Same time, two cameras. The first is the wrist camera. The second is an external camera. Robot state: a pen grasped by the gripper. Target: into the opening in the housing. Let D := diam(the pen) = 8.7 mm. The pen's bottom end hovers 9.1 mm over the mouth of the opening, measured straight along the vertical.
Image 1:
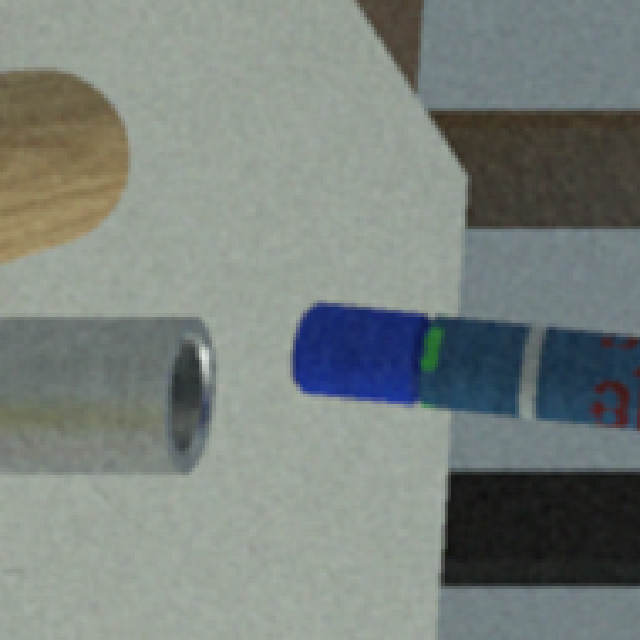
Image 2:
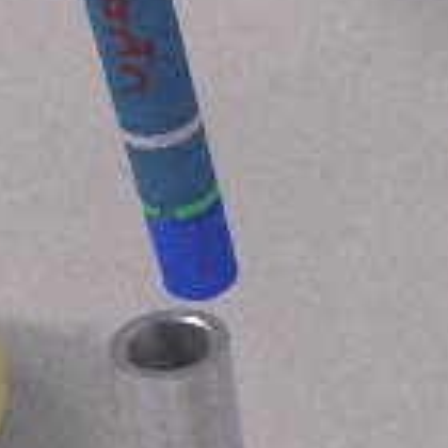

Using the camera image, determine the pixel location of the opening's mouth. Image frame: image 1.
[190, 394]

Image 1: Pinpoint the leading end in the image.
[301, 346]

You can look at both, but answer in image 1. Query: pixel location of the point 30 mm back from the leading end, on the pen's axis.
[619, 381]

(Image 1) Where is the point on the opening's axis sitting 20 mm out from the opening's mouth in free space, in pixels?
[408, 394]

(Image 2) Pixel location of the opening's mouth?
[169, 342]

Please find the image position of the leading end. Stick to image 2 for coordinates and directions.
[203, 283]

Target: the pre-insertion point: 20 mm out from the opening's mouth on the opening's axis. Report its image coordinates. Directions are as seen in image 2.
[146, 195]

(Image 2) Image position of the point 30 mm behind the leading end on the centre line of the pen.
[142, 53]

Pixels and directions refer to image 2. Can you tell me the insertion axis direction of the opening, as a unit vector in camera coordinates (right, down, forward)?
[0.03, 0.76, 0.65]

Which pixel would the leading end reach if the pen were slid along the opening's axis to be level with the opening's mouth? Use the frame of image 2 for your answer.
[212, 348]

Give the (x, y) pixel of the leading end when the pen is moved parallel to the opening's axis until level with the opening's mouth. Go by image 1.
[204, 346]

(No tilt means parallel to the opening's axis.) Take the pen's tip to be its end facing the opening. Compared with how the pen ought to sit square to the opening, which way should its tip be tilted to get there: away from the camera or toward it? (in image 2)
Toward it

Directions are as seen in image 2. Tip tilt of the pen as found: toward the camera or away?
As found, the tip is tilted 3° away from the camera.

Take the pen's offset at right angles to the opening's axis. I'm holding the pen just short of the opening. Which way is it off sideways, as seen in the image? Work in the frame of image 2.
Right.

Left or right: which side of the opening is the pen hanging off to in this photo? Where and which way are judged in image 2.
right

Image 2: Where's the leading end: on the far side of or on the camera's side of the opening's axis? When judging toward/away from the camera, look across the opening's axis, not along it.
camera's side

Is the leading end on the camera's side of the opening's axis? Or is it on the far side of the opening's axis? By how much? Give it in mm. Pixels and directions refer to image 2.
camera's side, 2.3 mm

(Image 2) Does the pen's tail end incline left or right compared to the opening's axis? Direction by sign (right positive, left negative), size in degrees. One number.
-6

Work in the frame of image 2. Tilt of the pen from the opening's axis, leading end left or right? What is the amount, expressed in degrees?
right, 6°
